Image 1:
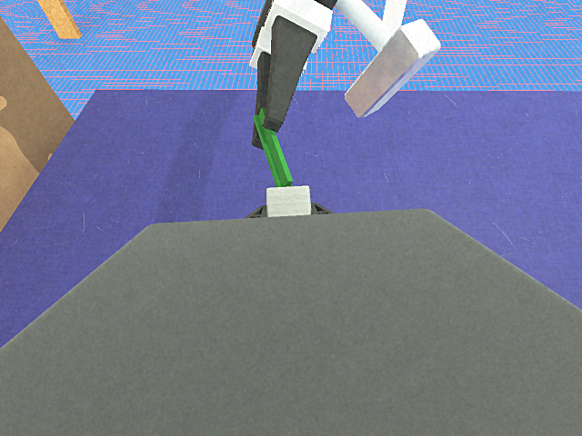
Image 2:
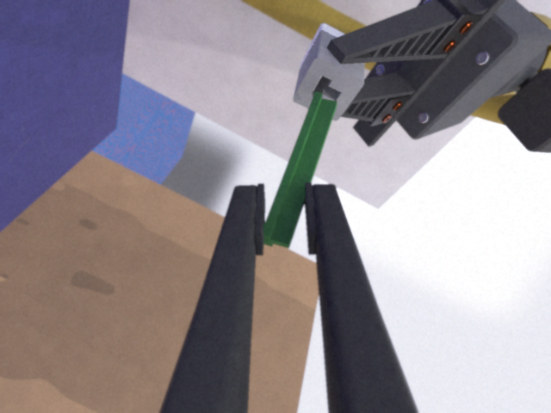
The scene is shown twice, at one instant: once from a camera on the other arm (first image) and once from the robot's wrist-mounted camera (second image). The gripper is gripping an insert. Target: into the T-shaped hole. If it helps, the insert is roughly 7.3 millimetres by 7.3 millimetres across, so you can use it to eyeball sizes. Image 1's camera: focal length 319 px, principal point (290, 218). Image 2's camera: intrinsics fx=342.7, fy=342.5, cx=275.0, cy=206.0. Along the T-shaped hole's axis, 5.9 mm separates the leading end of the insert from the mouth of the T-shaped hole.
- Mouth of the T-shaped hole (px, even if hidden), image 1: (288, 197)
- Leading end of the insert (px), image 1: (287, 186)
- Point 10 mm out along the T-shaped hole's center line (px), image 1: (287, 179)
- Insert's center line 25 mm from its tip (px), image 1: (273, 147)
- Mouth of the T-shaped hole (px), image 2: (327, 91)
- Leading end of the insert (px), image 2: (325, 102)
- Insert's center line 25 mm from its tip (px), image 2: (304, 163)
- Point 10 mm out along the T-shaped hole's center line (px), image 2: (324, 109)
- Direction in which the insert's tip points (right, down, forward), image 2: [0.32, -0.84, 0.43]
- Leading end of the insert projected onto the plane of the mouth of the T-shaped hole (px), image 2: (327, 91)
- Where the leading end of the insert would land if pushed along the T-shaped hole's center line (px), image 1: (288, 197)
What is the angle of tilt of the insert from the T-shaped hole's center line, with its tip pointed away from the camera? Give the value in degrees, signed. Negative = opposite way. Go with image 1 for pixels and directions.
-5
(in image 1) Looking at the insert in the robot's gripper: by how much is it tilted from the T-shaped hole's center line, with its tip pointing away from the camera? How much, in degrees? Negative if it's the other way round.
-5
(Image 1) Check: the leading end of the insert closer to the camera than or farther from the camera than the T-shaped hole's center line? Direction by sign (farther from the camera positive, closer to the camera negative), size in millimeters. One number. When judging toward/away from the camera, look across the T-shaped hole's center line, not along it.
0
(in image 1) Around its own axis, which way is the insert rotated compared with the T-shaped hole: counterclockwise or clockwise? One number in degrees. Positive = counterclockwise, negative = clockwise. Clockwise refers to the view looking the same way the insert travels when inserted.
+25
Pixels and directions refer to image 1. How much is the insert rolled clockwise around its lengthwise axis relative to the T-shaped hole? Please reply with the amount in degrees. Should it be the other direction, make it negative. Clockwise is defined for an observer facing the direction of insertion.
-25
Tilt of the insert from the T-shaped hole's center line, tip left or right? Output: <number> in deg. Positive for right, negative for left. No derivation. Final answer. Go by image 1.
+13
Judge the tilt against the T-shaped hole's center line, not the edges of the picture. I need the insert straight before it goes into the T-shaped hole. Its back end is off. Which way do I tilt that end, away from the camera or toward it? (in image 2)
Toward the camera.
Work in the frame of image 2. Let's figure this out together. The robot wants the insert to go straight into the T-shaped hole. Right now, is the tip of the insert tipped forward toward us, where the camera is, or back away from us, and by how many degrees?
Forward toward us, 10 degrees.
